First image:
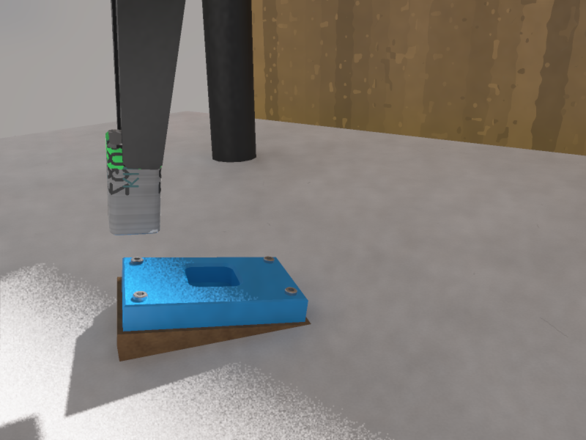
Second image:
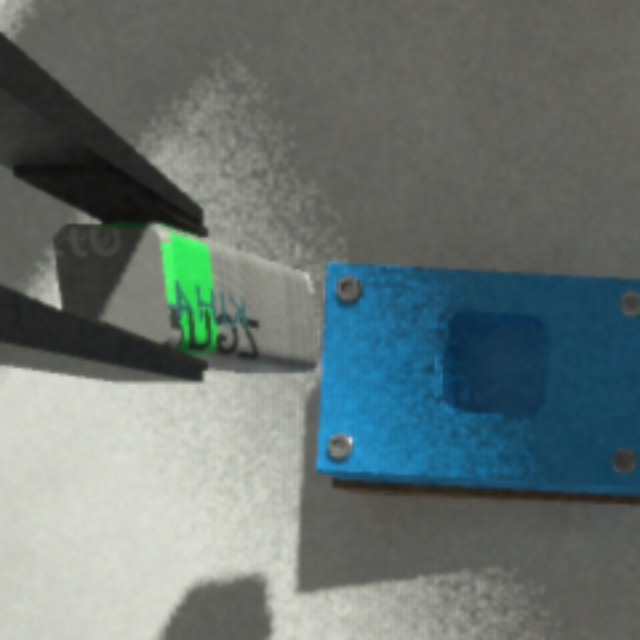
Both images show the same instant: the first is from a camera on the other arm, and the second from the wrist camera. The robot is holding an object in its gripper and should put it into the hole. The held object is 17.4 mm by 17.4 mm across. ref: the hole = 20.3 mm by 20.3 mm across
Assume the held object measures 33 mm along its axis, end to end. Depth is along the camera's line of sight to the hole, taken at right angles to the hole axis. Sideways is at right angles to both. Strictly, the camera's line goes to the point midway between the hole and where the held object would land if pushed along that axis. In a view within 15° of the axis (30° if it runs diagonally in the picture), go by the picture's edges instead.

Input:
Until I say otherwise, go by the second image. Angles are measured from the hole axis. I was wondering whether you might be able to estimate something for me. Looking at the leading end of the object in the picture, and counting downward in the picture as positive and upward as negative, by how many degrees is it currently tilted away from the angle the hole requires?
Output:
-9.0°
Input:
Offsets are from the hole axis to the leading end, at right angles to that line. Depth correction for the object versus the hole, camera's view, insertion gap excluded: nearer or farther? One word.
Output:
nearer
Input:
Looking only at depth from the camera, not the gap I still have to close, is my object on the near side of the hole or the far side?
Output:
It's on the far side.
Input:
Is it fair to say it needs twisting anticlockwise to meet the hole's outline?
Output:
No
